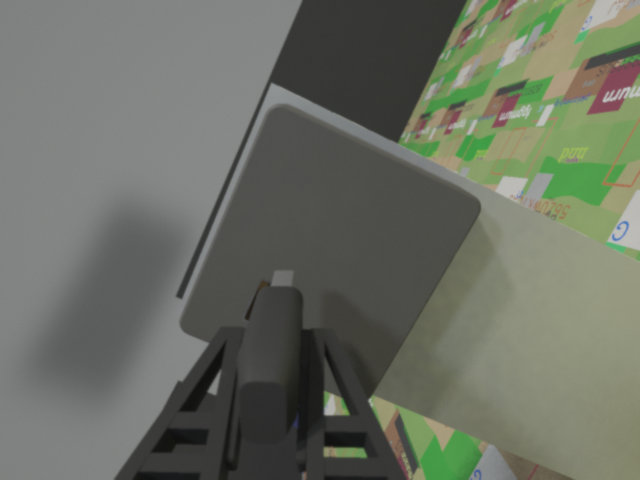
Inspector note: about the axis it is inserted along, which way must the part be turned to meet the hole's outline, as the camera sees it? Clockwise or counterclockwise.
clockwise
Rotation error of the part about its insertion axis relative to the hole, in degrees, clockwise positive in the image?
-24
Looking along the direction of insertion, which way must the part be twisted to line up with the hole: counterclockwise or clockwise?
clockwise
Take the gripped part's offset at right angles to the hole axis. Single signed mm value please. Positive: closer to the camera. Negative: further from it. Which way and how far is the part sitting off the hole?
9.5
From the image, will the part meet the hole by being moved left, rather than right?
Yes
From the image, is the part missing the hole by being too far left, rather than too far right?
No
